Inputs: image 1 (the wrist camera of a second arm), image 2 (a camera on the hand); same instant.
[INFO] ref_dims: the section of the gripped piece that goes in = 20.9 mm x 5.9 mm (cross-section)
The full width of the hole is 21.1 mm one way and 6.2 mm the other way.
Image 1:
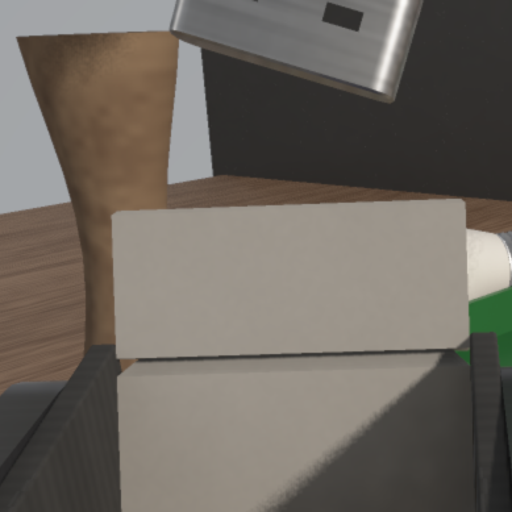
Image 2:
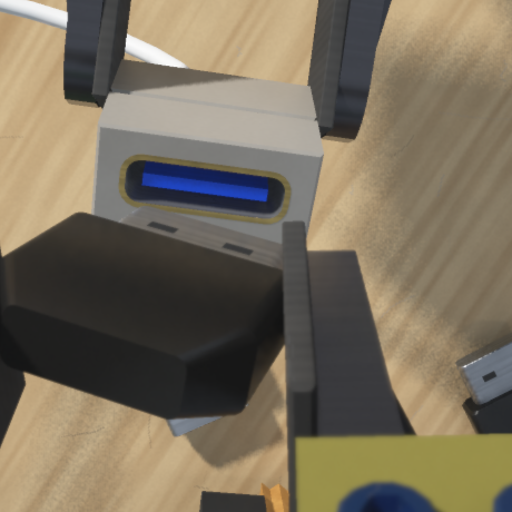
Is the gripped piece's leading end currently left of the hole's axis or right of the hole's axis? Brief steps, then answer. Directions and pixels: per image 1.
Leading end at (282, 68), hole at (300, 216)
Gap along the axis ≈ 13.5 mm
Pushed straight in, it lands at (286, 218)
Its miss has a component of 13.4 px left
Scale that way ≈ 11.2 px/mm
Offset = 13.4 / 11.2 = 1.2 mm
Answer: left
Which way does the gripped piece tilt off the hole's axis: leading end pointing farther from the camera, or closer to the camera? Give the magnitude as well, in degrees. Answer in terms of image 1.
9 deg farther
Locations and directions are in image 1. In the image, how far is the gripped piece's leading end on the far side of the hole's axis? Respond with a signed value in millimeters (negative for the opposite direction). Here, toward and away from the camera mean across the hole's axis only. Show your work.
Image 1: leading end at (282, 68), hole at (300, 216)
Image 2: leading end at (211, 246), hole at (205, 189)
Let g be the gap along the axis, d the offset away from image 1's camera, and s the offset to the right in image 1
s ≈ -1.2 mm
In image 1 it looks 13.2 mm out along the axis: 0.99 g - 0.14 d = 13.2
In image 2 it looks 6.8 mm out along the axis: 0.42 g + 0.9 d + 0.09 s = 6.8
Solving: g = 13.5 mm, d = 1.4 mm
Answer: 1.4
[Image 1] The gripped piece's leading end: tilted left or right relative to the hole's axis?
left
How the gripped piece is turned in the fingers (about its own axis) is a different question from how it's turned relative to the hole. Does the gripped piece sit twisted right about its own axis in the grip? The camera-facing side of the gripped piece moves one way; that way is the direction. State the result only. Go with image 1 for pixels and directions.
no
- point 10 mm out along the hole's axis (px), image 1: (296, 104)
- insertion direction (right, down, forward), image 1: [0.03, 1.00, 0.01]
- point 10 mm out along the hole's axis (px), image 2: (202, 224)
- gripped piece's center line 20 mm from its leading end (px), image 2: (145, 309)
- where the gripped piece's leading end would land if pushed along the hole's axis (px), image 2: (214, 198)
